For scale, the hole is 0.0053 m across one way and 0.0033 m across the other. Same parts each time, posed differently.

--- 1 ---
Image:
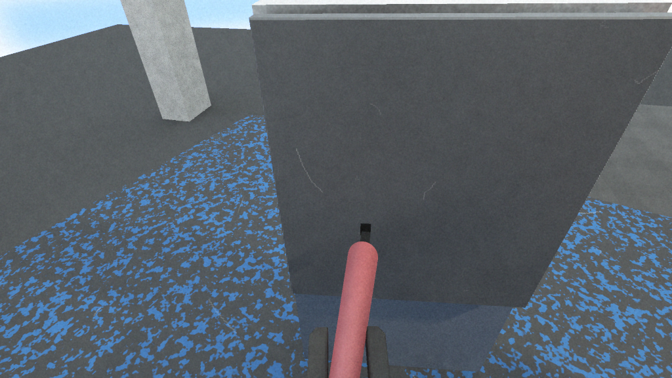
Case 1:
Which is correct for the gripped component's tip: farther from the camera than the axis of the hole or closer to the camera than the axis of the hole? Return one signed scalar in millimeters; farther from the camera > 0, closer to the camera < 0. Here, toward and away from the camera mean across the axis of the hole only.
-1.8
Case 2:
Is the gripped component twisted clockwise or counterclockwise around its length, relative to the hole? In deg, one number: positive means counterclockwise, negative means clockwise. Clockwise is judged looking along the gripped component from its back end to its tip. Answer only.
0

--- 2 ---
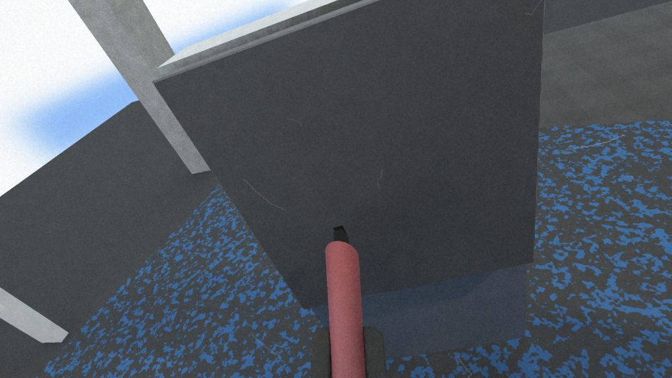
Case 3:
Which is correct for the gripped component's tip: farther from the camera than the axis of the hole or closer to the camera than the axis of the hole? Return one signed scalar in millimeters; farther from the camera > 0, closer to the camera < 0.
-4.8
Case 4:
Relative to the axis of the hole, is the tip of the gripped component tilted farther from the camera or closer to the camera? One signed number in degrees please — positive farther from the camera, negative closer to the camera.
-2
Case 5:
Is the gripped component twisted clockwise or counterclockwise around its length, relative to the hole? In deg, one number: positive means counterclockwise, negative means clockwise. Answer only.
10

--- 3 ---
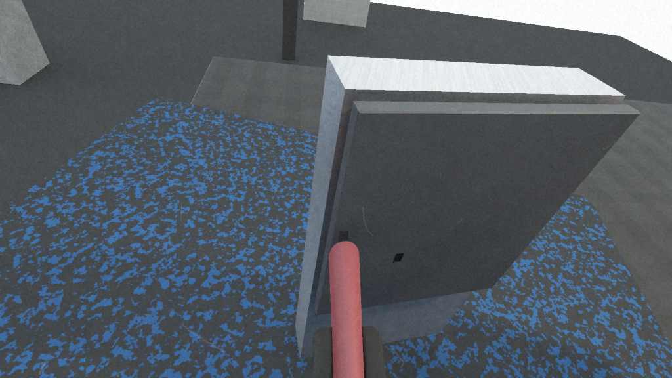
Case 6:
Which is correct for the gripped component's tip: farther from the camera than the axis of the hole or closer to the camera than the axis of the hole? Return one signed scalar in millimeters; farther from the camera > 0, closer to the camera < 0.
-28.5
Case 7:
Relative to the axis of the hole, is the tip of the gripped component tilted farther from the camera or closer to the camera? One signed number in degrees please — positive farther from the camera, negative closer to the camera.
11

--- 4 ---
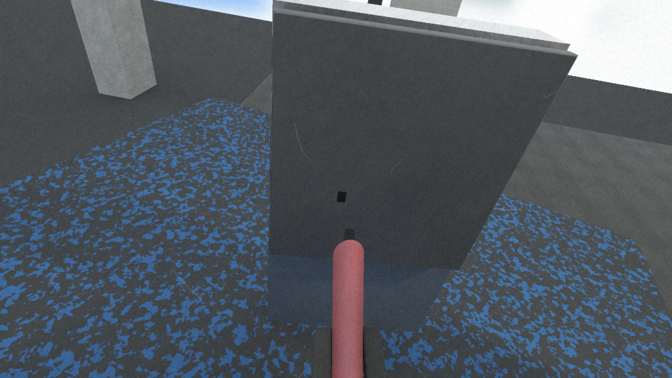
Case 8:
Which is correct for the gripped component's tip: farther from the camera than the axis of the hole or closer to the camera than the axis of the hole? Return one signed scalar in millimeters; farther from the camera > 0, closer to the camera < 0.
-8.2
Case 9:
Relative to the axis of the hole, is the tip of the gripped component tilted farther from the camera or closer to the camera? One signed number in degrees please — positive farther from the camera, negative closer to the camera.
-2
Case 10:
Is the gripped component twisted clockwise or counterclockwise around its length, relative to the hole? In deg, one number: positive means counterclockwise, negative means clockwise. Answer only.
-1
